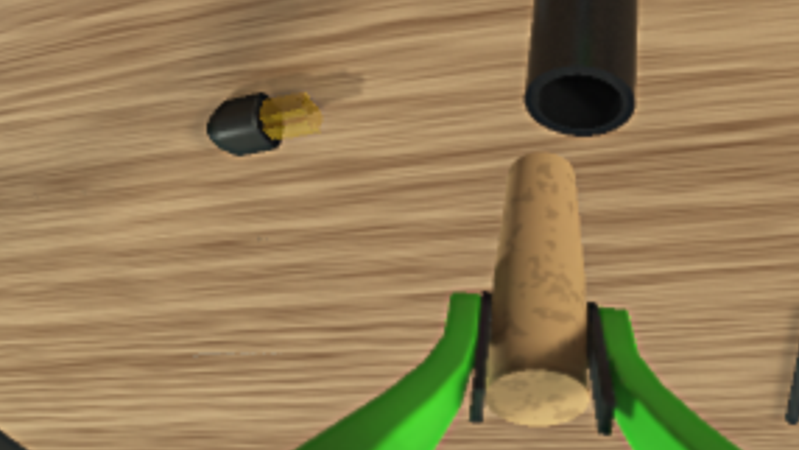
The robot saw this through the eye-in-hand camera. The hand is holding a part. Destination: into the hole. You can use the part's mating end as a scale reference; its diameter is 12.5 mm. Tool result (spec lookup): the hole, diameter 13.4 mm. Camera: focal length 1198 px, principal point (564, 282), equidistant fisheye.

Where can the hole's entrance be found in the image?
(579, 102)

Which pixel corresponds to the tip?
(541, 175)

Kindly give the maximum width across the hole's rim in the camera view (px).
86

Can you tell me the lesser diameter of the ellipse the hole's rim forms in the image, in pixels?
54

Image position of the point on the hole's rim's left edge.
(537, 99)

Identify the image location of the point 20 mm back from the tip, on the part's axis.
(539, 282)

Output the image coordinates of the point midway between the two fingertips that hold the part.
(538, 310)

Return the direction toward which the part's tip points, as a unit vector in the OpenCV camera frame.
[0.00, -0.79, 0.61]

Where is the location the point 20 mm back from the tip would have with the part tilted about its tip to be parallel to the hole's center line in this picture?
(532, 293)

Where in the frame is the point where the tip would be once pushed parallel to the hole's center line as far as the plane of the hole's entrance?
(548, 96)

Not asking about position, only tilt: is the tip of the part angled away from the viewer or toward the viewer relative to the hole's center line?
Away

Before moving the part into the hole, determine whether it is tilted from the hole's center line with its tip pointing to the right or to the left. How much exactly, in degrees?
2.6° left

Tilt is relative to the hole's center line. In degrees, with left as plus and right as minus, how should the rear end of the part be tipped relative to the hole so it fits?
+2.6°

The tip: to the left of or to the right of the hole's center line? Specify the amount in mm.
5.0 mm left

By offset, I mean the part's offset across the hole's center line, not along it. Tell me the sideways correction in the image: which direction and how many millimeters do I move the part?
Right, 5.0 mm

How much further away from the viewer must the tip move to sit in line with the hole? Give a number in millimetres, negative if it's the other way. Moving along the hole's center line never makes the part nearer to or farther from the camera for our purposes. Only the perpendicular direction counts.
1.0
